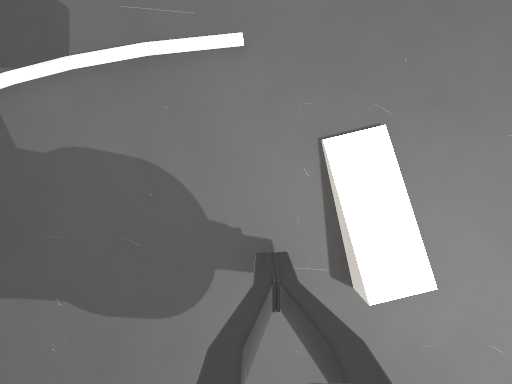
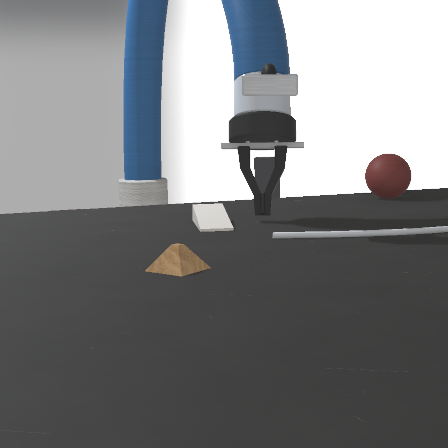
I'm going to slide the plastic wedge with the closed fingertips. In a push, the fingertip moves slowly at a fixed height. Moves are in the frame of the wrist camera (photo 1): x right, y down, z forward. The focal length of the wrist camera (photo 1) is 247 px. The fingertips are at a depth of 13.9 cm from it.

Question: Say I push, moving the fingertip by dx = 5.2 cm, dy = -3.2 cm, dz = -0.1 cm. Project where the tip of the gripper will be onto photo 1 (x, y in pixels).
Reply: (364, 209)

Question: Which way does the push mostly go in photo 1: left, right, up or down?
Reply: right

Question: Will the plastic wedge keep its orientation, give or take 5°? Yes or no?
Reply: No
